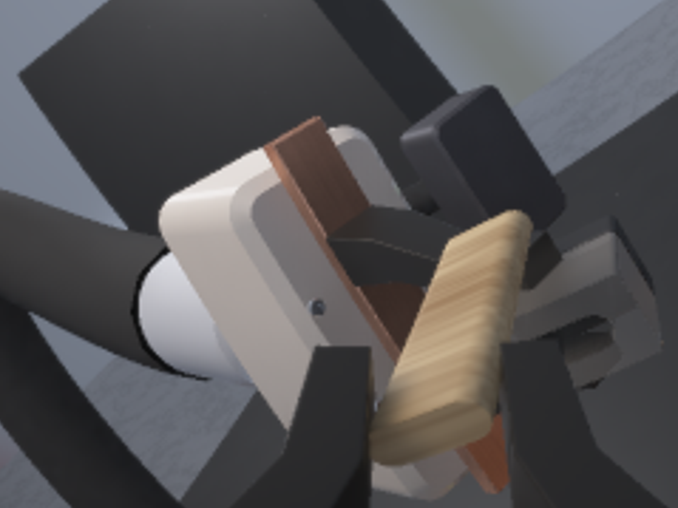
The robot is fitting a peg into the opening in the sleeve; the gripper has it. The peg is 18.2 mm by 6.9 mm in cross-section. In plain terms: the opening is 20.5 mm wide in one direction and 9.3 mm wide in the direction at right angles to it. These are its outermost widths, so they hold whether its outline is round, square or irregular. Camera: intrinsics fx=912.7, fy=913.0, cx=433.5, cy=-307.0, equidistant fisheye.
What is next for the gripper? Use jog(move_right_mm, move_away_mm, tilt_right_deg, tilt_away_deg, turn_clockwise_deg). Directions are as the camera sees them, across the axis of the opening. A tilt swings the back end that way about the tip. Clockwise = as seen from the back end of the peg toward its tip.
jog(18.4, 25.0, 1, -1, 3)
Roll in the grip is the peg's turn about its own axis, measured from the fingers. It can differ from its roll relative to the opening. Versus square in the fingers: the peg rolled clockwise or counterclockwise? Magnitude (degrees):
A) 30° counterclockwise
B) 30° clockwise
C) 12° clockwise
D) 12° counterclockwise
A
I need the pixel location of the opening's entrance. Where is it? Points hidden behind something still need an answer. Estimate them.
(567, 345)
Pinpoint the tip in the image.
(488, 238)
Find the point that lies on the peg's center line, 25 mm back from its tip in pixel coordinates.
(471, 296)
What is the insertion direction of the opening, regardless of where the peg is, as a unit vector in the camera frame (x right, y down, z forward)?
[0.16, 0.18, 0.97]
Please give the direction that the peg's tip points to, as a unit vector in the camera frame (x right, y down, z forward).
[0.17, 0.17, 0.97]
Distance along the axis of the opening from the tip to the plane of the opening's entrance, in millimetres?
3.9 mm
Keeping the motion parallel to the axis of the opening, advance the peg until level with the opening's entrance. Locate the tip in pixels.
(490, 231)
